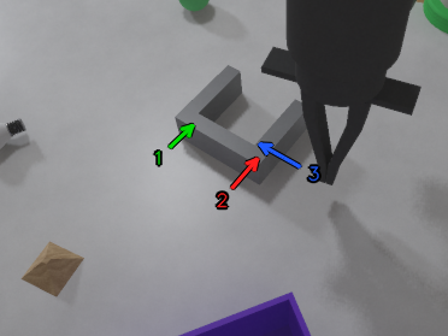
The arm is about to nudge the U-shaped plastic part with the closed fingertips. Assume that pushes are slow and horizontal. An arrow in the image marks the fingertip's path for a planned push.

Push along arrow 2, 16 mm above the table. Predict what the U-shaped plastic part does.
It slides, and turns counterclockwise by about 15° (seen from above).
